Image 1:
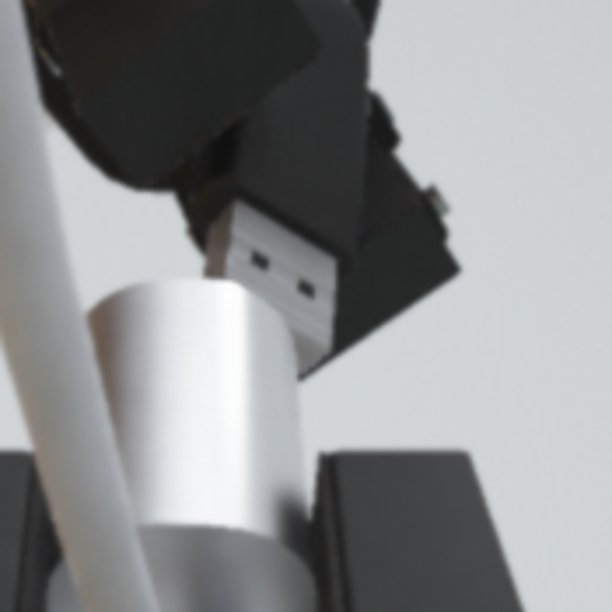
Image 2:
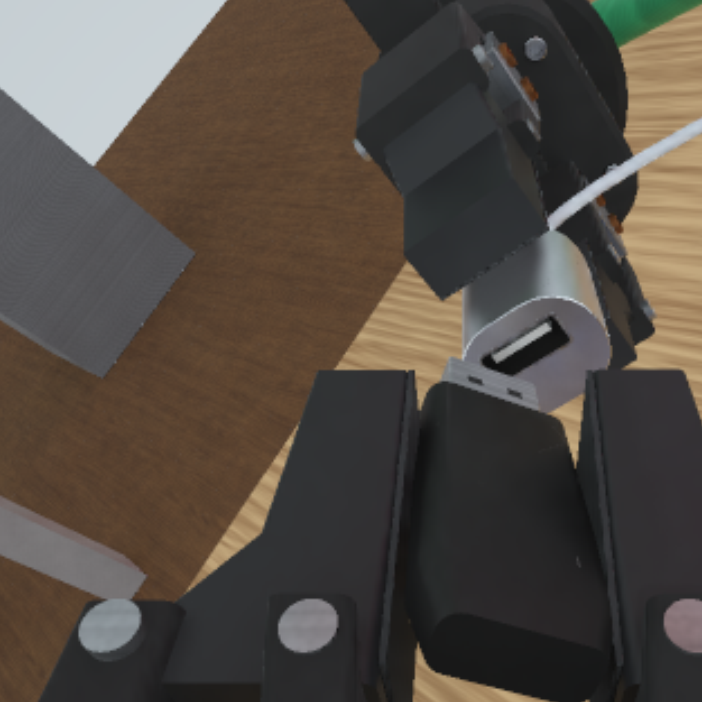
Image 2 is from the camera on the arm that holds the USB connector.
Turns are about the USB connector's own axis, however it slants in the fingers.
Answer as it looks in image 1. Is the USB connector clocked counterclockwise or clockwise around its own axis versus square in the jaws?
Counterclockwise

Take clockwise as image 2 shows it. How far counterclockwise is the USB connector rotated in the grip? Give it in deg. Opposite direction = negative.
-21

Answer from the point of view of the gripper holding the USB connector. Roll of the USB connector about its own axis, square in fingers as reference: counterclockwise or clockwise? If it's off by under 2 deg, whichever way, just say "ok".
Clockwise

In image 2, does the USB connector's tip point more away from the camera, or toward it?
Away
